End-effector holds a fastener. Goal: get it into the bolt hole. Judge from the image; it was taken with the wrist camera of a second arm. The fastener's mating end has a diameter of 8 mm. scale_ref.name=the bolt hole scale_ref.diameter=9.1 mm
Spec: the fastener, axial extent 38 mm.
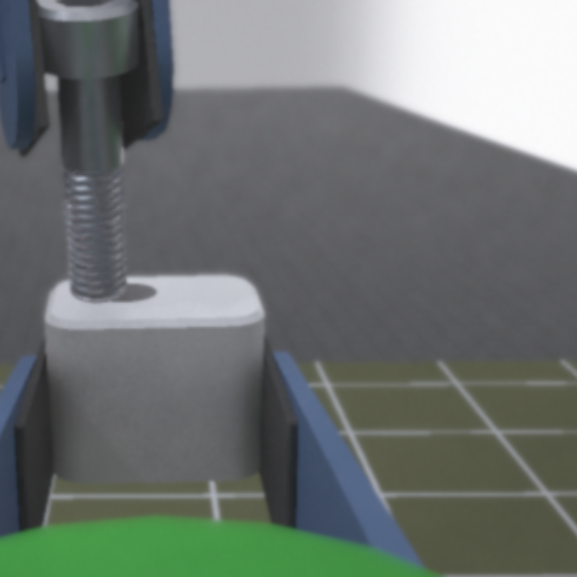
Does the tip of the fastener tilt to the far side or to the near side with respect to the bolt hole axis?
far side
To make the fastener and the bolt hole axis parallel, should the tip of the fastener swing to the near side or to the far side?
near side
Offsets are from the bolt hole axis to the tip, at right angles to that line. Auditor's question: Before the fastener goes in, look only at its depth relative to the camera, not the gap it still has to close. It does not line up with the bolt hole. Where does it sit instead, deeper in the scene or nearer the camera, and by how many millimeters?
Nearer the camera, 5.5 mm
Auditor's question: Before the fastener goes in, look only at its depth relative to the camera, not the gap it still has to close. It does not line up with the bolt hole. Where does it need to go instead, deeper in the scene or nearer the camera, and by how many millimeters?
Deeper in the scene, 5.5 mm
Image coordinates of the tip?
(98, 290)
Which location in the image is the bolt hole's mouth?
(124, 292)
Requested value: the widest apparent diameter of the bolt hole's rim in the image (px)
65 px
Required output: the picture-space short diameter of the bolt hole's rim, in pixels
19 px
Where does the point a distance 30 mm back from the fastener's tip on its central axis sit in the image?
(88, 70)
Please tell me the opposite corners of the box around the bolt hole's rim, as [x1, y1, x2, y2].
[92, 282, 157, 302]
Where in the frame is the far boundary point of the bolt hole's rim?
(124, 282)
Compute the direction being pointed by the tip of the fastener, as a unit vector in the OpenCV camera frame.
[0.03, 0.87, 0.49]
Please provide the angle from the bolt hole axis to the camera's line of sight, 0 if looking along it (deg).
72.6 degrees
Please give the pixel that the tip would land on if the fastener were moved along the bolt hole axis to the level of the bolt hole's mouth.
(99, 305)
